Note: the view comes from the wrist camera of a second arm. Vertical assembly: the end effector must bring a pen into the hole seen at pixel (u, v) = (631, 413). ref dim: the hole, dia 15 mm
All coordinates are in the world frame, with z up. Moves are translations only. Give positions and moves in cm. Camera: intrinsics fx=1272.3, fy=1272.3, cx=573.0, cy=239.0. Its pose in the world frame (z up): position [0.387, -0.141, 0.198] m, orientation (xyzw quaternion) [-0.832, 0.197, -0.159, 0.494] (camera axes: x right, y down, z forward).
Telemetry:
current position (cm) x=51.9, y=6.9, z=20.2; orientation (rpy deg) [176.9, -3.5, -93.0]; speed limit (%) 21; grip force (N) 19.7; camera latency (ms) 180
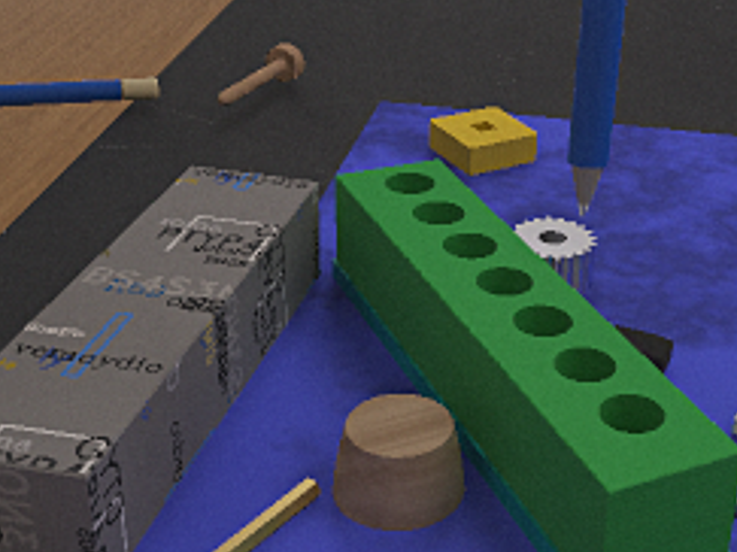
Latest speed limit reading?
21%
